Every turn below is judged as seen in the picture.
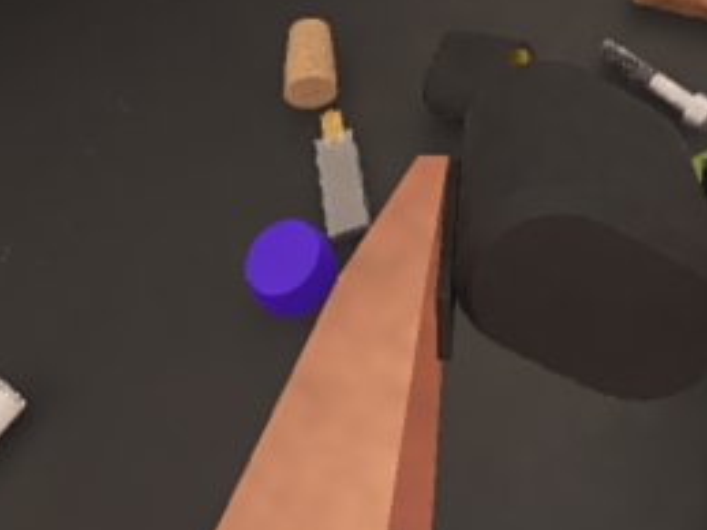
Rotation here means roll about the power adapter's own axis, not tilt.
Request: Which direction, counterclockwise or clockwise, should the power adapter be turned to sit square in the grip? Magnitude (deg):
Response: Counterclockwise, 31.4 deg
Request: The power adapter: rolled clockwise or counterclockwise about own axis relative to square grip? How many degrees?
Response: Clockwise, 31.4 deg
